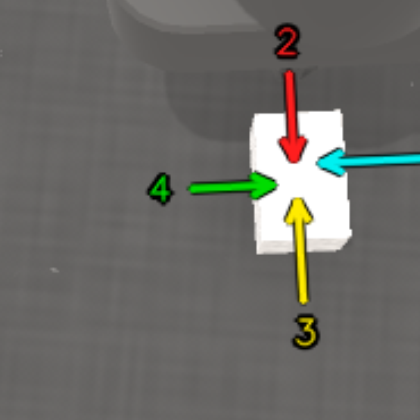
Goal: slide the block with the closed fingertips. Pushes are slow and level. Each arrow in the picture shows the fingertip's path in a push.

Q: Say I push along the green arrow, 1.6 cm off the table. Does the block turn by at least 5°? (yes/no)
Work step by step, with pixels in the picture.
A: The push goes from (192, 188) to (272, 185).
In the picture, it goes mostly right.
The center of mass is at (297, 183).
The push's line passes through the center of mass.
Pushing right, through the center of mass, slides it with almost no turn.
Answer: no
